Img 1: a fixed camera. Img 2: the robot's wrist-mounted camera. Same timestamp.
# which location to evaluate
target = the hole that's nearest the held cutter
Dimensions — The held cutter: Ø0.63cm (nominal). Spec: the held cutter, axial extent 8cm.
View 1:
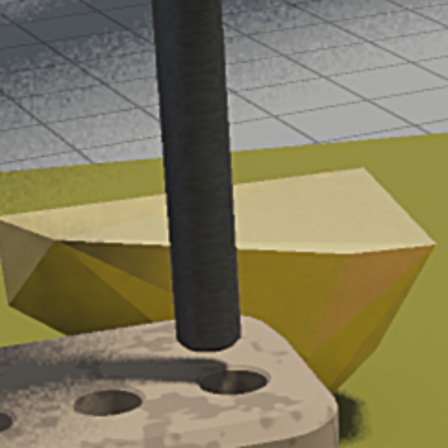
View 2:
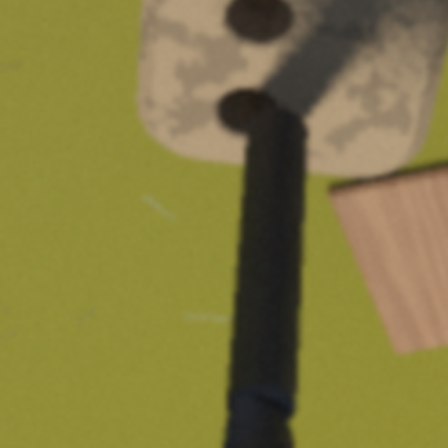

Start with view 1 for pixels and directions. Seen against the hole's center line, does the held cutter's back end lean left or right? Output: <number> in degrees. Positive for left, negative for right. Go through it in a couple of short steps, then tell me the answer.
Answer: Leading end at (209, 342)
30 mm back along its center line: (188, 30)
If it were straight, that would be at (188, 30)
The difference has a component of 0.0 px right
At about 11.26 px/mm, that's 0.0 / 11.26 = 0.0 mm
Its back end leans asin(0.0 / 30) = 0° that way
Answer: 0
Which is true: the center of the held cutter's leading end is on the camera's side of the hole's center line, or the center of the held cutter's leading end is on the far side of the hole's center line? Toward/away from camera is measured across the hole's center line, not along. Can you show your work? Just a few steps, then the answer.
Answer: View 1: leading end at (209, 342), hole at (233, 379)
View 2: leading end at (277, 127), hole at (248, 114)
Let g be the gap along the axis, d the offset away from view 1's camera, and s the offset to the right in view 1
s ≈ -2.0 mm
In view 1 it looks 3.6 mm out along the axis: 0.92 g + 0.39 d = 3.6
In view 2 it looks 3.0 mm across the axis (right is positive): 0.96 d - 0.28 s = 3.0
Solving: g = 2.8 mm, d = 2.5 mm
Answer: Far side
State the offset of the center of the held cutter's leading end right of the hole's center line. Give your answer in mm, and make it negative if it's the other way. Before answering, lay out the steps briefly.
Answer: Leading end at (209, 342), hole at (233, 379)
Gap along the axis ≈ 2.8 mm
Pushed straight in, it lands at (211, 370)
Its miss has a component of 21.2 px left
Scale that way ≈ 10.5 px/mm
Offset = 21.2 / 10.5 = 2.0 mm
Answer: -2.0
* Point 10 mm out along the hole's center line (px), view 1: (226, 280)
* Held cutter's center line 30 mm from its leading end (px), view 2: (264, 359)
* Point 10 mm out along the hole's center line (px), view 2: (242, 184)
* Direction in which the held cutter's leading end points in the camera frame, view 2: [0.00, -0.80, 0.59]
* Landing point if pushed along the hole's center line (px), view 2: (279, 108)
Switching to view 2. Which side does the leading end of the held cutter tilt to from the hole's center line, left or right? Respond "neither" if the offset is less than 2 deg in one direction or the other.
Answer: neither
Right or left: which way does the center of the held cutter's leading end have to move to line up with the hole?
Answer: Left
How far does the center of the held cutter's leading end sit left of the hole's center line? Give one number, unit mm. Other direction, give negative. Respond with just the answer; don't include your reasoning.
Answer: -3.1
